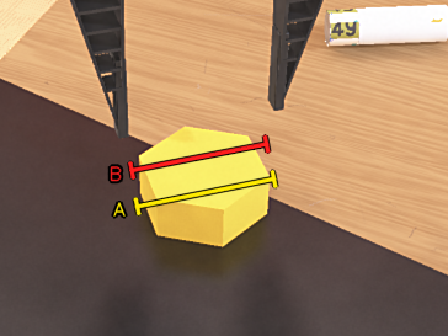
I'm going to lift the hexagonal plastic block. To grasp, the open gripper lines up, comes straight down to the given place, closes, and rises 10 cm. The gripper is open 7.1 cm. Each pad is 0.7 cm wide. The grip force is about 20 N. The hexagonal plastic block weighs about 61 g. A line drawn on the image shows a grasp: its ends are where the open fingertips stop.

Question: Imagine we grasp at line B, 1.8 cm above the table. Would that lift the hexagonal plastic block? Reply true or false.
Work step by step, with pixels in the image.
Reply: Open fingertips: (131, 170) and (266, 144)
Way in: clear.
The fingers overlap it by 0.6 cm from their tips.
Width at the pads: 5.6 cm
Once gripped, the pads press on it head-on.
Weight: about 61 g
Center of mass: (203, 184), 1.4 cm horizontally from the middle of where it's gripped
The pads can hold that.
Answer: true
